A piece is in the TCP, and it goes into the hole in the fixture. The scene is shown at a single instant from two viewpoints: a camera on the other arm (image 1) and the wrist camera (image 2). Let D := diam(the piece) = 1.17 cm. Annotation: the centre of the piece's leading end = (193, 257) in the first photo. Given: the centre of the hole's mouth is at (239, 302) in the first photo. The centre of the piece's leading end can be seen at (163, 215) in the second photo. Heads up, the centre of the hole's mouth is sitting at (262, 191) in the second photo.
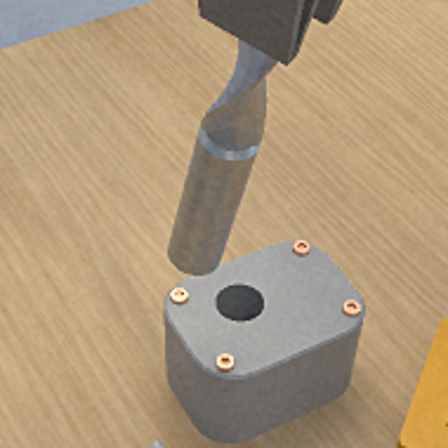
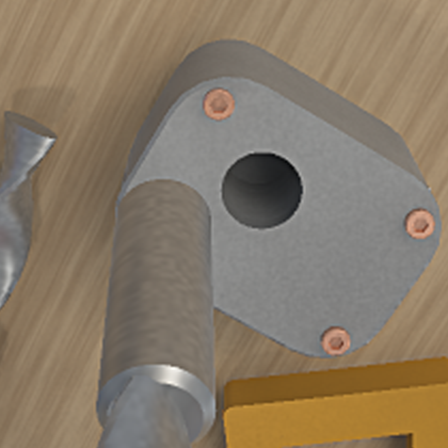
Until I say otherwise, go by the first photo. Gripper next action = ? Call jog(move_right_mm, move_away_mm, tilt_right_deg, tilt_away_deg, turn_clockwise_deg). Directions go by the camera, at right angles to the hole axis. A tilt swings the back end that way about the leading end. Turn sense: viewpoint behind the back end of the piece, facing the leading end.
jog(11.0, 8.8, -11, 4, 0)
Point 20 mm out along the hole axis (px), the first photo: (243, 244)
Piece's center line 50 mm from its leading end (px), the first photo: (246, 79)
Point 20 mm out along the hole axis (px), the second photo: (266, 242)
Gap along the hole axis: 24.7 mm
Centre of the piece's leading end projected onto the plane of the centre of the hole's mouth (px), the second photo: (172, 155)
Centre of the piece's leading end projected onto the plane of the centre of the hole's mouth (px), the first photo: (192, 329)
